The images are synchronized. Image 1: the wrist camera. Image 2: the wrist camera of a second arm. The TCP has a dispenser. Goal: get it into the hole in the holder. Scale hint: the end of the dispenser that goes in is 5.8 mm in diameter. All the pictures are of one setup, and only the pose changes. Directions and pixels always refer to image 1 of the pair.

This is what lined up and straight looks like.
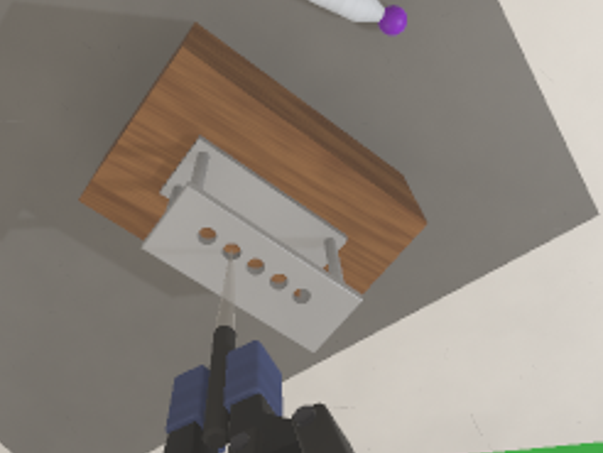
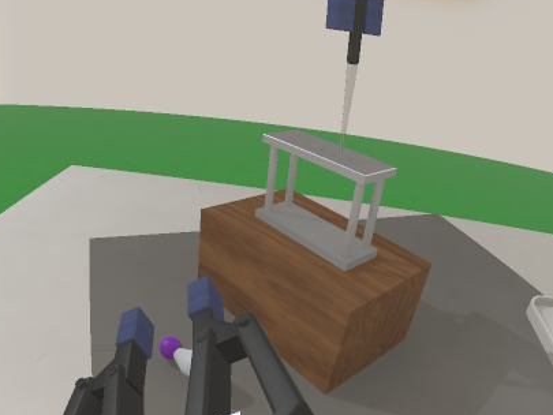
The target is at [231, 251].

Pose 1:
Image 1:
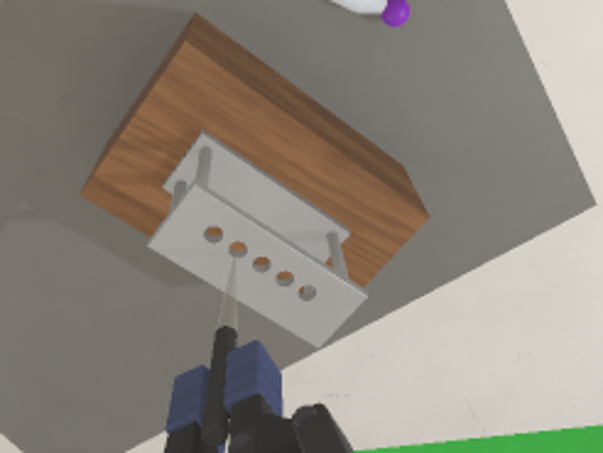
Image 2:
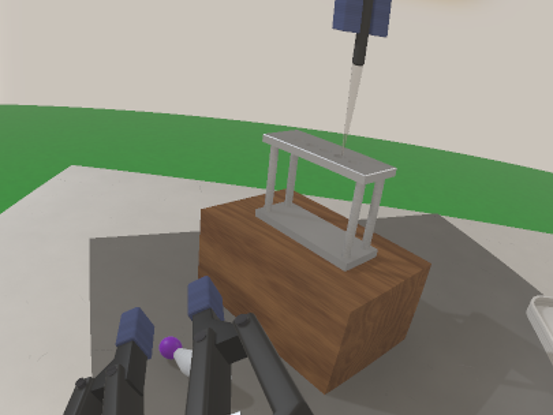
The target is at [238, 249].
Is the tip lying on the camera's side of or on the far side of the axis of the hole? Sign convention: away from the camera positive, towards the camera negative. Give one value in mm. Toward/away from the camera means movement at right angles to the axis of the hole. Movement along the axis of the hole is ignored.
+2.1

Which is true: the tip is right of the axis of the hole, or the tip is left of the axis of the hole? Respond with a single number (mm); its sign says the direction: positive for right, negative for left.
-0.8

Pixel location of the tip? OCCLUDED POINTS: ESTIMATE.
[235, 255]

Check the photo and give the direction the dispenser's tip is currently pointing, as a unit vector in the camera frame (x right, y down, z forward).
[-0.01, -0.42, 0.91]

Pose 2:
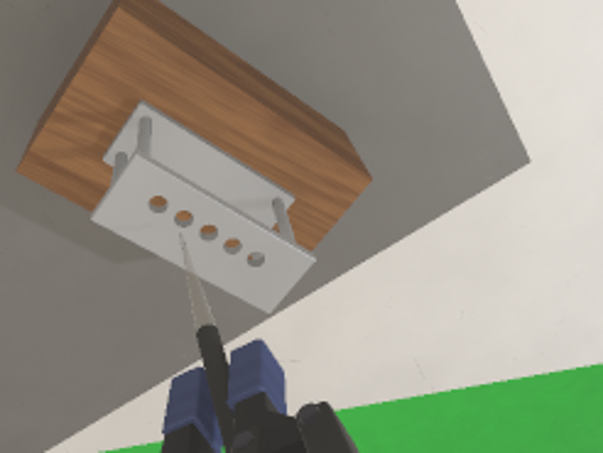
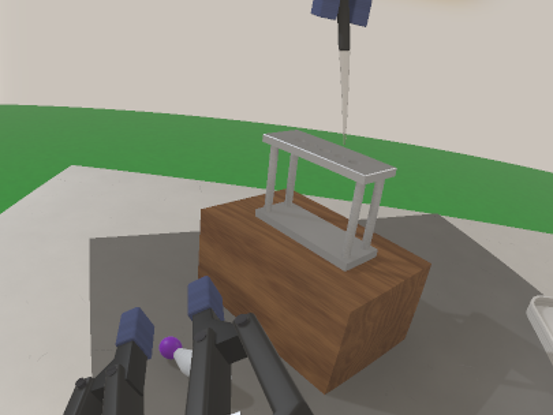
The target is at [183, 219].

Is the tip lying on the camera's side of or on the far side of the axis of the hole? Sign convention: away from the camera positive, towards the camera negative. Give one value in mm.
+2.0

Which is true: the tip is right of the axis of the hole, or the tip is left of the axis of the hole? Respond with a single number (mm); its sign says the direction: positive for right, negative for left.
-1.3

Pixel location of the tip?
[180, 233]

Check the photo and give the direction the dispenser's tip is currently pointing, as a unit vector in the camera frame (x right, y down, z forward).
[-0.26, -0.55, 0.79]

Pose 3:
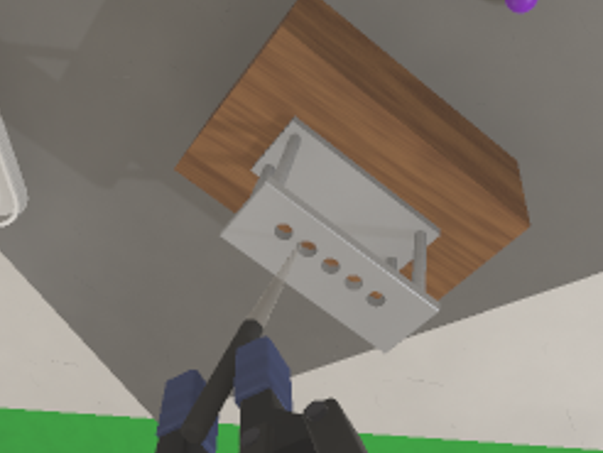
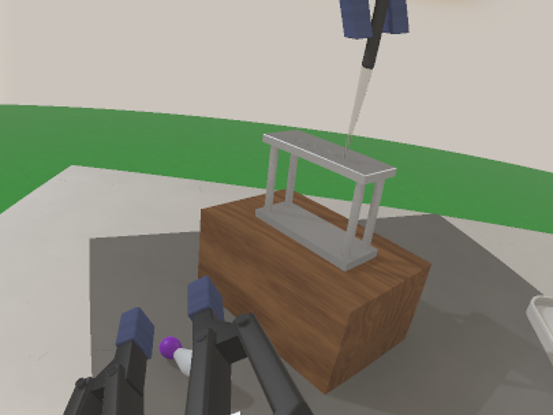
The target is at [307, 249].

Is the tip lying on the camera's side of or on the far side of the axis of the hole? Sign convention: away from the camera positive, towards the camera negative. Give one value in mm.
-2.6

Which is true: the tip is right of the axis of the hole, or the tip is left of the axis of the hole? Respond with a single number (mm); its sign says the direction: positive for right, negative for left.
-2.7

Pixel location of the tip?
[301, 241]

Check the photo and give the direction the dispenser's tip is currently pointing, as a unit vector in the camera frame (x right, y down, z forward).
[0.30, -0.47, 0.83]

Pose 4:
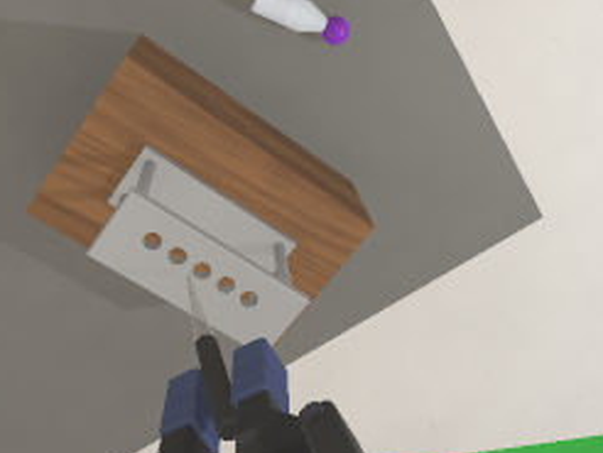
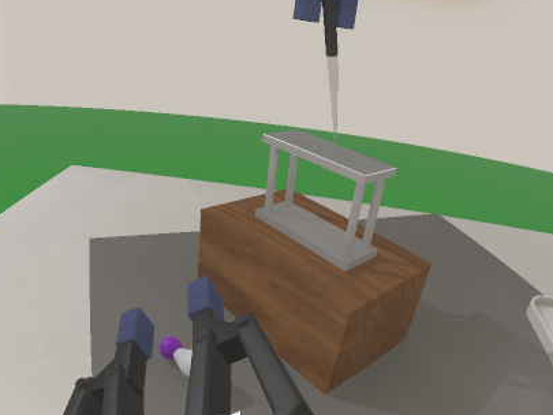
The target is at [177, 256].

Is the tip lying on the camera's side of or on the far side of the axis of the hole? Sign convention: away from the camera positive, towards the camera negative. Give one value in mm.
+5.9

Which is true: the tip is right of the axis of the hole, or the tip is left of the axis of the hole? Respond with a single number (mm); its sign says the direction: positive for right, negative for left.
+4.4

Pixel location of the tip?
[187, 276]

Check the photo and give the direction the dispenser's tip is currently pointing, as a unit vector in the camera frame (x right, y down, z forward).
[-0.23, -0.32, 0.92]
